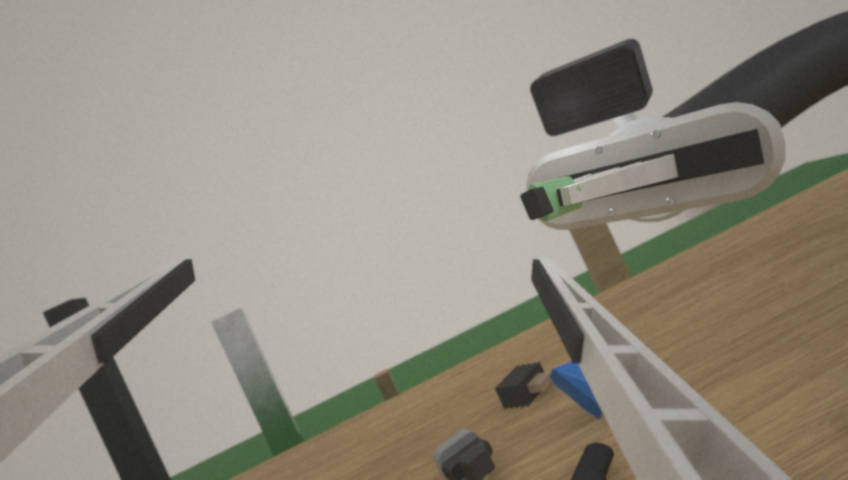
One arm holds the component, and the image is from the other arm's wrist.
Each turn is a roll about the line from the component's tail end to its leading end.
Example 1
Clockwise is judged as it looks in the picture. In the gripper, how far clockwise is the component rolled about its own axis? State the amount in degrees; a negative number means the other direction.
-11.2
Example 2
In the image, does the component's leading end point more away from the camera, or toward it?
Toward
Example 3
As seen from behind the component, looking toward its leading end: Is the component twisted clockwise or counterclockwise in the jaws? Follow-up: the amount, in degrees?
Clockwise, 11.2°
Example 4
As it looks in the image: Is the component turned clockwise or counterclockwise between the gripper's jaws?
Counterclockwise
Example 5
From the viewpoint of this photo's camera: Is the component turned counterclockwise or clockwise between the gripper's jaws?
Counterclockwise
